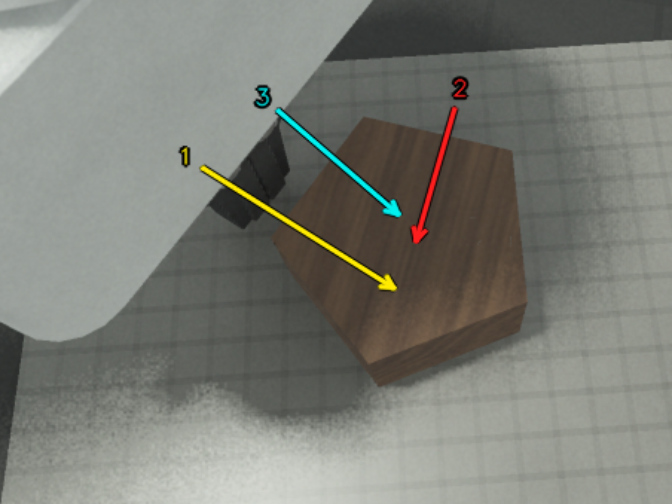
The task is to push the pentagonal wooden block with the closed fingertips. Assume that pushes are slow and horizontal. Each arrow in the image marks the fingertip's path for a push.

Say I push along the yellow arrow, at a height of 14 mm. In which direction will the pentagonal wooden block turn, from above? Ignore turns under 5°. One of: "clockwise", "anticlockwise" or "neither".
anticlockwise
